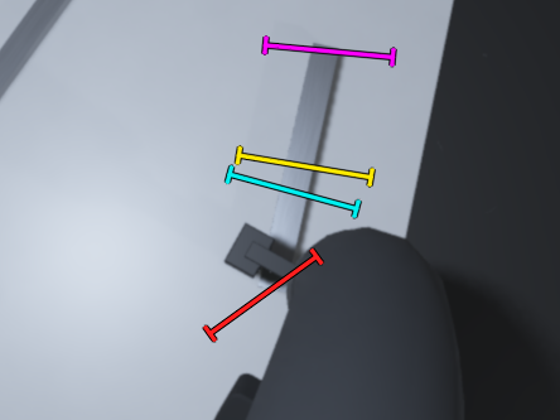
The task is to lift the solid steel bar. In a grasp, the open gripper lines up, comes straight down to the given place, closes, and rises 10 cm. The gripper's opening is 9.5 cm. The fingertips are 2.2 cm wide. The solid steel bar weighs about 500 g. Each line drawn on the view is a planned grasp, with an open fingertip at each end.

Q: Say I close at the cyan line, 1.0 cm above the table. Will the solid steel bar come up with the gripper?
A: Yes
